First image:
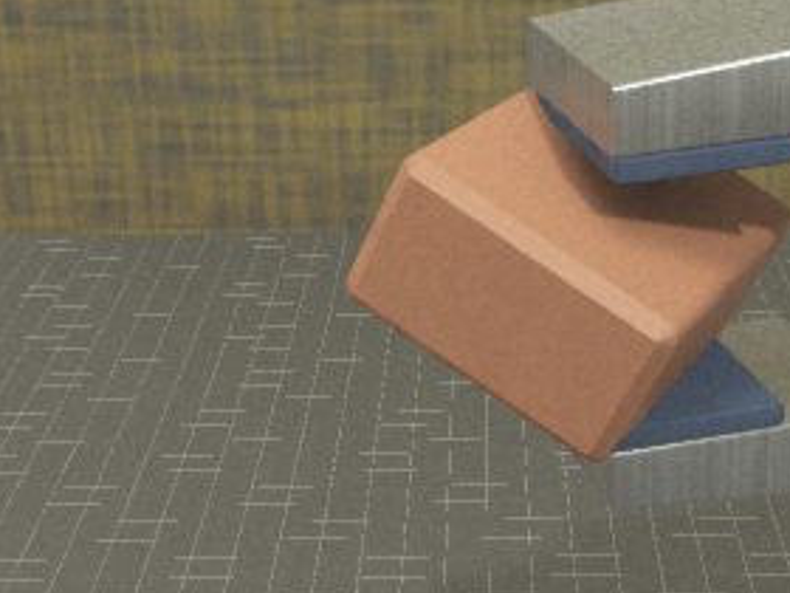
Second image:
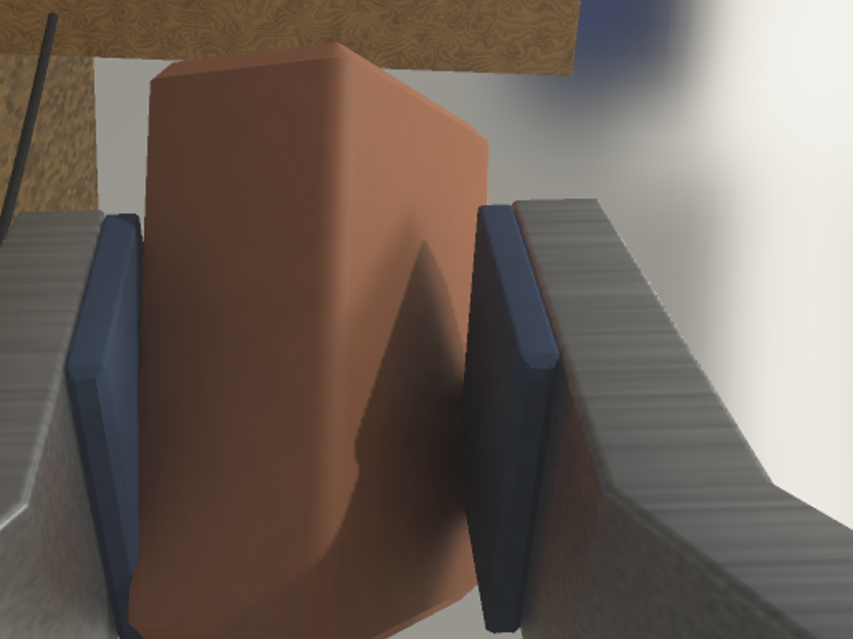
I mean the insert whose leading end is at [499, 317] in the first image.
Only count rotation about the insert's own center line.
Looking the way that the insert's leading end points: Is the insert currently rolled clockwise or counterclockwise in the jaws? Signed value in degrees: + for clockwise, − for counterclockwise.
-28
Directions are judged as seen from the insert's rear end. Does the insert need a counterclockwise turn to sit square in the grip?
no
